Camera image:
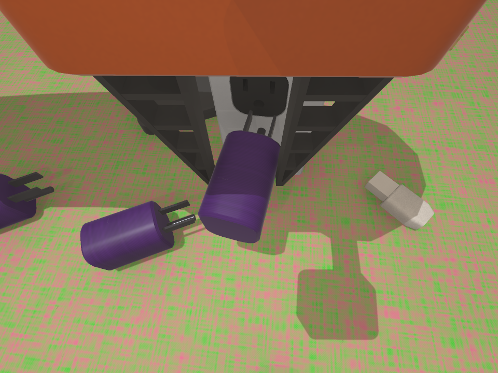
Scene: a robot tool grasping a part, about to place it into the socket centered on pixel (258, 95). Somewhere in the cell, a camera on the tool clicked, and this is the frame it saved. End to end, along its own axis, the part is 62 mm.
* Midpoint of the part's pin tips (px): x=262, y=123
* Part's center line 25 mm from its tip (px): x=250, y=161
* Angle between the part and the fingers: 92°
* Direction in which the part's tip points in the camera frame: [0.26, -0.88, 0.40]
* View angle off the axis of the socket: 44°
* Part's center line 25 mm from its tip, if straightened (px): x=255, y=161
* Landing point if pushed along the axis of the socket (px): x=263, y=119
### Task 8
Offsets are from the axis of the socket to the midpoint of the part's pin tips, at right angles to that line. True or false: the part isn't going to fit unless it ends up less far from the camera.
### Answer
True
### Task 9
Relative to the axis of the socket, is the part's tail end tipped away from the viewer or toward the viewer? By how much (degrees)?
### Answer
Away, 2°
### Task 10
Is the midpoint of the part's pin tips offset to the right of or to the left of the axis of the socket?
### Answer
Right
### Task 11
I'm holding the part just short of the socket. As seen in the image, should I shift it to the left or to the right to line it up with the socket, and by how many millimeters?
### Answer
To the left, 4.6 mm
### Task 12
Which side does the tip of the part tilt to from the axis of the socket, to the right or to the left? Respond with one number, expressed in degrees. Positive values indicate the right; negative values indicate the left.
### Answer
+5
